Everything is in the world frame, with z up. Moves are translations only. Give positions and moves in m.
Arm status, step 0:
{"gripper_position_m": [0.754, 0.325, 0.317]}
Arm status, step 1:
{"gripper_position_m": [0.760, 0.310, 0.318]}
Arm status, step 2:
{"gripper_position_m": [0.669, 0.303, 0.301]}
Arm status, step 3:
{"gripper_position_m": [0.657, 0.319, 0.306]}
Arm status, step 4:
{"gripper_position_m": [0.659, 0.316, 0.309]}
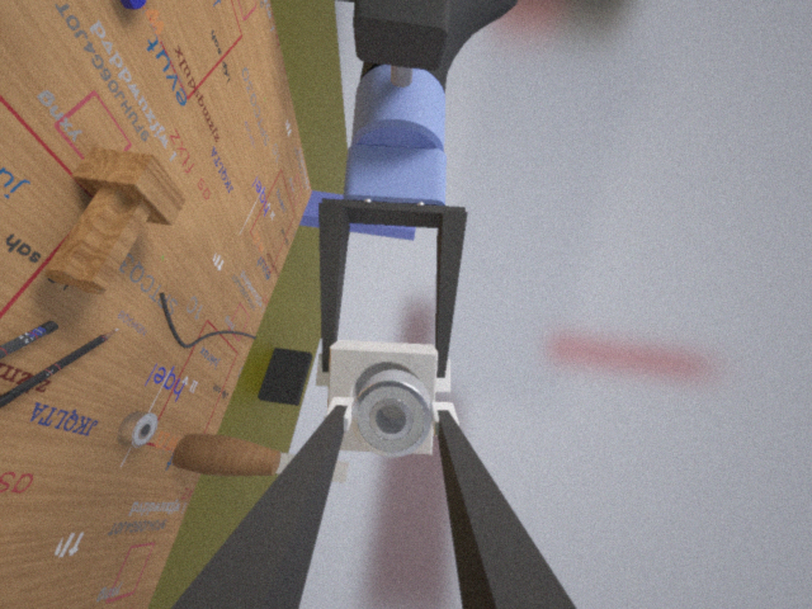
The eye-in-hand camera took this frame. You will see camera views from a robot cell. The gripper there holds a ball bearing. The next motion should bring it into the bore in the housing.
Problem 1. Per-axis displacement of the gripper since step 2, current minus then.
[-0.010, 0.013, 0.008]
